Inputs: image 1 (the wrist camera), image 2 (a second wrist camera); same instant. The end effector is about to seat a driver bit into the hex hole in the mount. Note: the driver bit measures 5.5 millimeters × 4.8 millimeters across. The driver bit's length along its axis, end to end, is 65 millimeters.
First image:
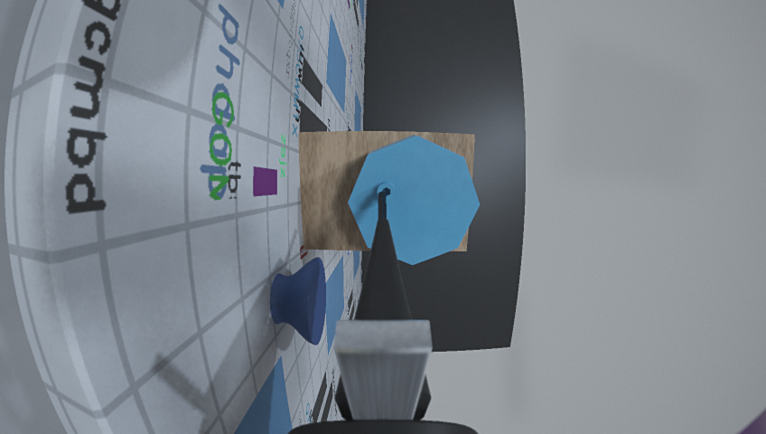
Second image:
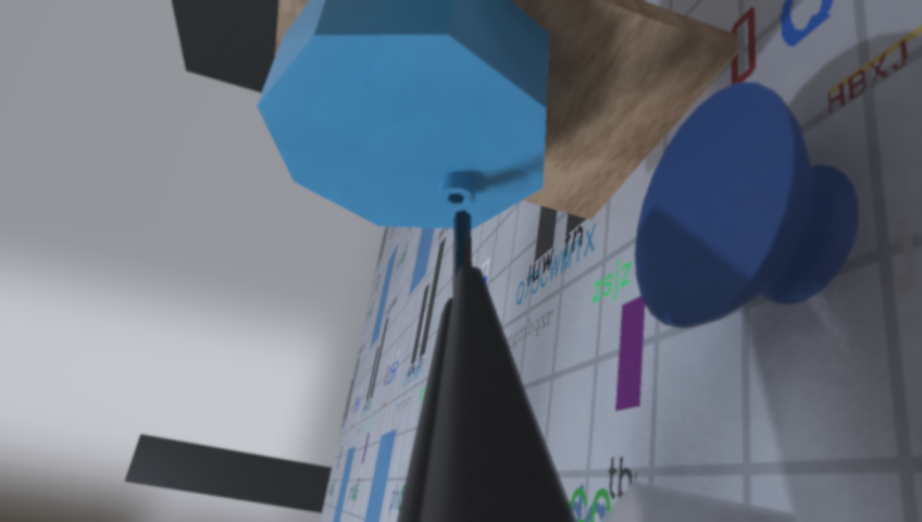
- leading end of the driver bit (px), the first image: (382, 194)
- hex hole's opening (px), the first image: (386, 192)
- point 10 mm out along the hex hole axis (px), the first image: (386, 195)
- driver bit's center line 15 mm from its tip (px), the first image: (382, 208)
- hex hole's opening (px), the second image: (456, 199)
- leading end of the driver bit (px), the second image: (462, 216)
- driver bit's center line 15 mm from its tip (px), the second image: (462, 244)
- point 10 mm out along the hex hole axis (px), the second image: (453, 225)
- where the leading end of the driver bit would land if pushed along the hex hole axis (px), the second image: (464, 200)
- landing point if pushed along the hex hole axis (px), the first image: (382, 192)

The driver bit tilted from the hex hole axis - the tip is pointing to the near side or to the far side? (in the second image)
far side

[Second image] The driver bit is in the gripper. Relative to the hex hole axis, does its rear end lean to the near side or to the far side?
near side

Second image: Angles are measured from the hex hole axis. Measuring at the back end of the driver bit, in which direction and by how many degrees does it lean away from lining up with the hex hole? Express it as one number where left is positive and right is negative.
-4°

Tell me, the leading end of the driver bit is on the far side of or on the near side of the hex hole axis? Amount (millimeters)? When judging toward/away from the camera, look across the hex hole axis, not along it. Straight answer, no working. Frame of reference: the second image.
0 mm
